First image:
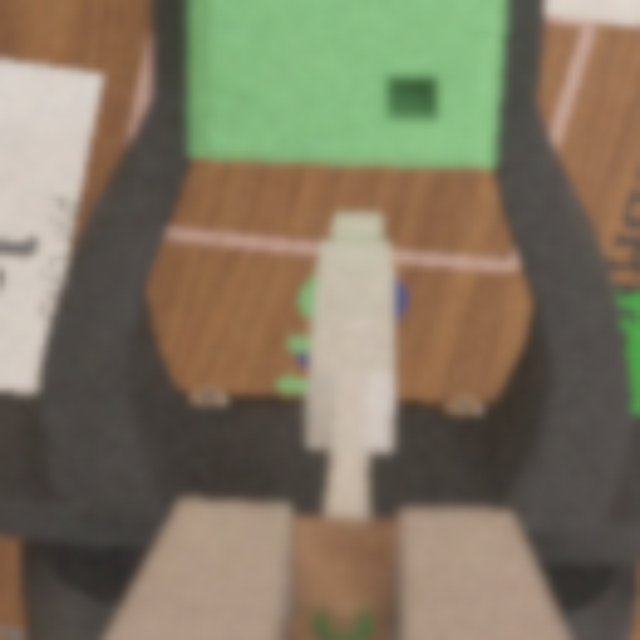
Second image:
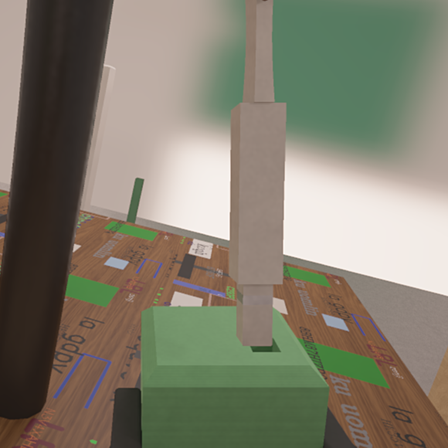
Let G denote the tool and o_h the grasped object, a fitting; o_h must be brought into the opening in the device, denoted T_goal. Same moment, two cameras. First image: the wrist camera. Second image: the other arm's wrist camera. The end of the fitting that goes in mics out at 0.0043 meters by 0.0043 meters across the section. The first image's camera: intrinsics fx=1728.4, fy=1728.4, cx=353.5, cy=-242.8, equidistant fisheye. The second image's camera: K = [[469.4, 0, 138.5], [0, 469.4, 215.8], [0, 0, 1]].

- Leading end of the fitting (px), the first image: (356, 234)
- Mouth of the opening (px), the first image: (412, 98)
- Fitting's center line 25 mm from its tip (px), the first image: (352, 352)
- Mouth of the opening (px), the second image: (263, 344)
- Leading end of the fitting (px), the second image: (253, 341)
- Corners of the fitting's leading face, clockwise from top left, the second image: (236, 336), (263, 336), (272, 346), (242, 346)
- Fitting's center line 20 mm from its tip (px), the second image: (255, 209)
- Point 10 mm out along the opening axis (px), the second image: (267, 292)
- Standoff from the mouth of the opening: 6.9 mm
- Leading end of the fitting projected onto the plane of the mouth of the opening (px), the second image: (250, 381)
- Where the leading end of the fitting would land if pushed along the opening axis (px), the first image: (357, 195)
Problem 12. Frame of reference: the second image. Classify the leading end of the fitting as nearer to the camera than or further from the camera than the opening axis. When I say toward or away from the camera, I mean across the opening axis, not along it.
Nearer
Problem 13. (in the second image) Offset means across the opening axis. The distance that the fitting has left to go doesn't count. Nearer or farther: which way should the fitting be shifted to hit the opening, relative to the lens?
Farther
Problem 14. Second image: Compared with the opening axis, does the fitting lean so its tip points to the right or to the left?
Right
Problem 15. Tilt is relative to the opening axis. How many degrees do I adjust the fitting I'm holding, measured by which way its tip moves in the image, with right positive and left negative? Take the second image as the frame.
-3°
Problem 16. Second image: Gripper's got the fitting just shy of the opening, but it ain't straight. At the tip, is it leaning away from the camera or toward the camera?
Toward
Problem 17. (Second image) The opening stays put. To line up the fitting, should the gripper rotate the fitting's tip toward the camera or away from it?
Rotate the tip 10° away from the camera.
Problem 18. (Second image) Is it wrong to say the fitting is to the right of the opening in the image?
Yes
